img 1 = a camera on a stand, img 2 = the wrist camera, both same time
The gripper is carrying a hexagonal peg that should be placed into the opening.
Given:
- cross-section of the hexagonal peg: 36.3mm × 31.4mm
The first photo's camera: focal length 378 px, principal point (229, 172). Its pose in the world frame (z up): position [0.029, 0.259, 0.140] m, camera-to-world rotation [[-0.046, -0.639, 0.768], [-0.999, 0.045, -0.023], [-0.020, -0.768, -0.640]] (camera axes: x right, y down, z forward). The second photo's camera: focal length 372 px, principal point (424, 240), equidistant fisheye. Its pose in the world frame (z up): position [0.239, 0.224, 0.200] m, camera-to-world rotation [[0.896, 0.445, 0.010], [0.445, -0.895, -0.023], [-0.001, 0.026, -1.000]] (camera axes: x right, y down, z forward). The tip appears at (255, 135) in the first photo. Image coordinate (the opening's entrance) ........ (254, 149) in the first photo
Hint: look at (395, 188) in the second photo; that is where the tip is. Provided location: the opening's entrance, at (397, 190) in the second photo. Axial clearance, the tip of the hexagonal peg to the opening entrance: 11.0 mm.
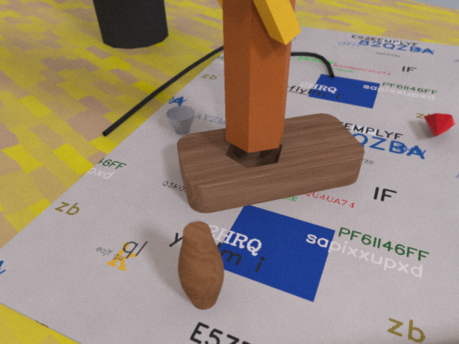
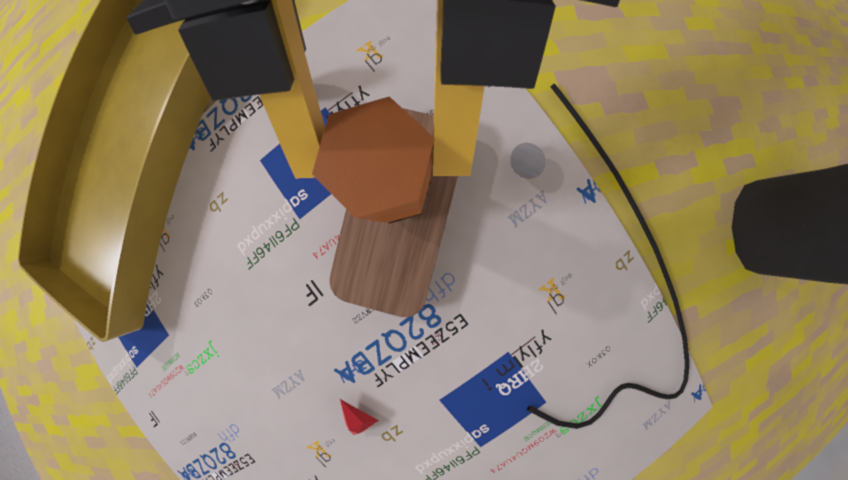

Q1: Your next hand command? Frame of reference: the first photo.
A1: It's lined up and straight, so guide it straight in.
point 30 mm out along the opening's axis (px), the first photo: (255, 107)
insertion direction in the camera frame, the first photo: [0.02, 0.77, 0.64]
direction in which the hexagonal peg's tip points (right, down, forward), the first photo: [0.02, 0.77, 0.64]
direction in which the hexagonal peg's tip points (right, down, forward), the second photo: [0.00, -0.03, 1.00]
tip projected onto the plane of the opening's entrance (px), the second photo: (397, 190)
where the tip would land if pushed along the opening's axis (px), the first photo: (254, 150)
